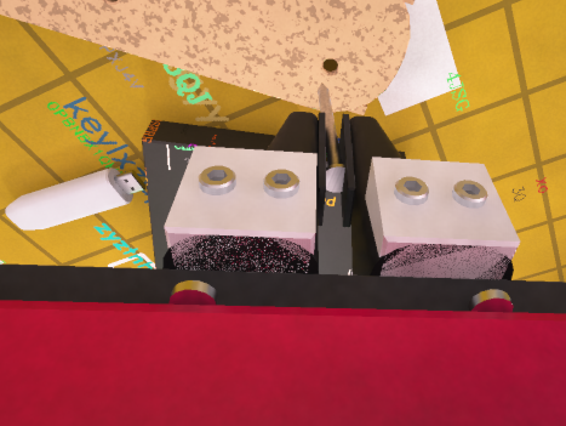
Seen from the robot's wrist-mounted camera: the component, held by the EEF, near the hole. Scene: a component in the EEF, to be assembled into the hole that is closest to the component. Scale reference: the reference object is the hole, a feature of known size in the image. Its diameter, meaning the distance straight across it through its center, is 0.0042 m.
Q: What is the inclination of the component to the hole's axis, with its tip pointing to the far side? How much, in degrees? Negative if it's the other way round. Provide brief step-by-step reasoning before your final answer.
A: Tip at [321, 83]
30 mm back along its center line: [333, 154]
If it were straight, that would be at [322, 152]
The difference has a component of 2.4 px to the far side
At about 4.12 px/mm, that's 2.4 / 4.12 = 0.6 mm
Its tail end leans asin(0.6 / 30) = 1° that way, so its tip points to the near side
So: -1
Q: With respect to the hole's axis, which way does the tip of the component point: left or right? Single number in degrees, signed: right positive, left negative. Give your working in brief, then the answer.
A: Tip at [321, 83]
30 mm back along its center line: [333, 154]
If it were straight, that would be at [322, 152]
The difference has a component of 11.2 px right
At about 5.02 px/mm, that's 11.2 / 5.02 = 2.2 mm
Its tail end leans asin(2.2 / 30) = 4° that way, so its tip points left
So: -4
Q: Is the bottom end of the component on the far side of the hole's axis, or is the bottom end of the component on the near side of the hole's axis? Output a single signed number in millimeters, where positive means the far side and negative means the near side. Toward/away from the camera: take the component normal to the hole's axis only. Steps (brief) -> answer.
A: Tip at [321, 83], hole at [330, 66]
Gap along the axis ≈ 10.6 mm
Pushed straight in, it lands at [321, 65]
Its miss has a component of 1.2 px to the near side
Scale that way ≈ 3.49 px/mm
Offset = 1.2 / 3.49 = 0.3 mm
So: -0.3
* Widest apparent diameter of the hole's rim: 16 px
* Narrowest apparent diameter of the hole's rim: 15 px
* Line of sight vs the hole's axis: 24 deg
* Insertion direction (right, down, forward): [-0.05, -0.61, 0.79]
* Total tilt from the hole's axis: 4 deg
